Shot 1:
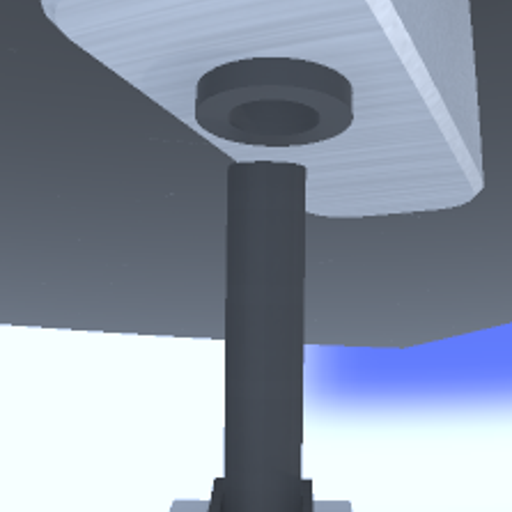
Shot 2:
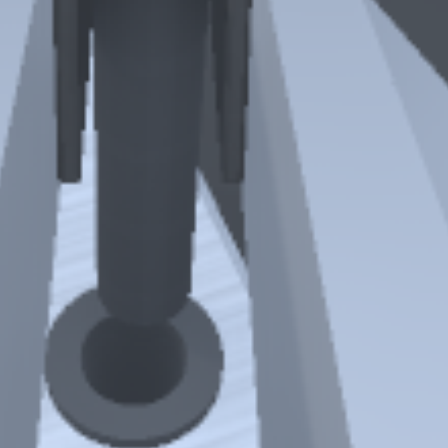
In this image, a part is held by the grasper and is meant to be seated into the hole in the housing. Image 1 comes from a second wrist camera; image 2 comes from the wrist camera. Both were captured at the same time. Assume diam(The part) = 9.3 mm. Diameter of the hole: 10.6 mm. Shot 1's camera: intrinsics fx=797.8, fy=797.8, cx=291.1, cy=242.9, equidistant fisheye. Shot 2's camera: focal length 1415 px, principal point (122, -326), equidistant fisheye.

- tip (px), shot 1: (266, 167)
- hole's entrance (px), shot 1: (273, 118)
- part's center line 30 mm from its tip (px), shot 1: (263, 419)
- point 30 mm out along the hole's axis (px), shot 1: (269, 387)
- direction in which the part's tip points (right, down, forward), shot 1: [0.01, -1.00, 0.05]
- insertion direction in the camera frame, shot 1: [0.01, -0.97, 0.24]
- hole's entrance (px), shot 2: (133, 357)
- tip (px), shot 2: (143, 287)
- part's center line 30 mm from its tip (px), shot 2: (148, 84)
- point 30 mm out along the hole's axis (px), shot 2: (135, 224)
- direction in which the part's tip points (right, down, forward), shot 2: [0.00, 0.87, 0.50]
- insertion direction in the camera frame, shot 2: [0.00, 0.76, 0.65]
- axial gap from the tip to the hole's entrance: 3.6 mm
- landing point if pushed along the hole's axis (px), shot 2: (143, 302)
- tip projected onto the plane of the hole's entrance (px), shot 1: (267, 138)

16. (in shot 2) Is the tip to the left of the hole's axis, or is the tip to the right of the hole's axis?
right

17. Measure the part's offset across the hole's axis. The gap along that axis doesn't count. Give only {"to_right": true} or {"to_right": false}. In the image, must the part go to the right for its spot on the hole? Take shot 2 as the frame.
{"to_right": false}

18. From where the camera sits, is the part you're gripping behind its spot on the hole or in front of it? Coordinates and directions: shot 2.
Behind

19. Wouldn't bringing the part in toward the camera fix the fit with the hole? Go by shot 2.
Yes

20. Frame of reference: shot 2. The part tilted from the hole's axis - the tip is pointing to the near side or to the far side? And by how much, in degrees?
near side, 11°

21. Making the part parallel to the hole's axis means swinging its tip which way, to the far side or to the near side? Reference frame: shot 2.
far side

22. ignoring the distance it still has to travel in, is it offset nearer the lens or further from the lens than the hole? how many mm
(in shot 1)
further from the lens, 6.3 mm

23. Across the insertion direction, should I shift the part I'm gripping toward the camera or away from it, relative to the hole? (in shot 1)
I should shift it toward the camera.
